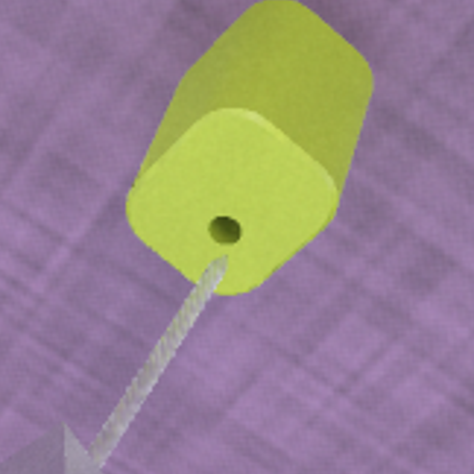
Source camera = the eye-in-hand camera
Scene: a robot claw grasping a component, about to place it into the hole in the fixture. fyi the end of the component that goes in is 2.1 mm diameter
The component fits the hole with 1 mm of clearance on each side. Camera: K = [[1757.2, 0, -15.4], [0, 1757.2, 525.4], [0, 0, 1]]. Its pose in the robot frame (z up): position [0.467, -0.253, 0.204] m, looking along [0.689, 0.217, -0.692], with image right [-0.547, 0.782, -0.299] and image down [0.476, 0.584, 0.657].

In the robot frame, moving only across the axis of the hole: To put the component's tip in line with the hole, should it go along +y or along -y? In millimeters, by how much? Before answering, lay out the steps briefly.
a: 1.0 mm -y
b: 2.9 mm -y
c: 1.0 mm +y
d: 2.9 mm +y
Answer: Move right ≈ -1.1 mm, along [-0.39, 0.92, 0.00]
Move to the far side ≈ 0.1 mm, along [0.92, 0.39, 0.00]
y: -1.1 × 0.92 + 0.1 × 0.39 = -1.0 mm
Answer: a
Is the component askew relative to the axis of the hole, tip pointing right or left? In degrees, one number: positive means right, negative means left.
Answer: 7
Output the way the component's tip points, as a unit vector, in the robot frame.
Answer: [0.03, 0.14, -0.99]
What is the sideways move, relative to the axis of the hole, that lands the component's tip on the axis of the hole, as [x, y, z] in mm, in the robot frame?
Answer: [0.5, -1.0, 0.0]
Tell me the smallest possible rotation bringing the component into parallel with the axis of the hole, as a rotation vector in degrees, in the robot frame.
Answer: [-8, 1, 0]
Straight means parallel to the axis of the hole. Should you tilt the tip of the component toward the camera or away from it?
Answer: toward
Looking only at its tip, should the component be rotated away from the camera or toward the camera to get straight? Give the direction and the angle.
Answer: Toward the camera, 4°
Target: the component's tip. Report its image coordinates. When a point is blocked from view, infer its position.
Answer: x=225, y=255
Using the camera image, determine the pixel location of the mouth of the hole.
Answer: x=224, y=230
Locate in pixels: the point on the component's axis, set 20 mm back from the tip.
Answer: x=172, y=338
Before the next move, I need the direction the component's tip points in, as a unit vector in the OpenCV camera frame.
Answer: [0.39, -0.56, 0.73]
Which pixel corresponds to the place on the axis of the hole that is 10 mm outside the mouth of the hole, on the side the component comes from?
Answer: x=207, y=277
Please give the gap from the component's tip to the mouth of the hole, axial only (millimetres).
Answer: 4.9
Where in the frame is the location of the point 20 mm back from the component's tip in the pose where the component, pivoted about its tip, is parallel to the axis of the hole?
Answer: x=187, y=356
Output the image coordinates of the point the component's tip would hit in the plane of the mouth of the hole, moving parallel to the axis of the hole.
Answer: x=233, y=233
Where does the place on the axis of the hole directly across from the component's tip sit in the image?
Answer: x=216, y=253
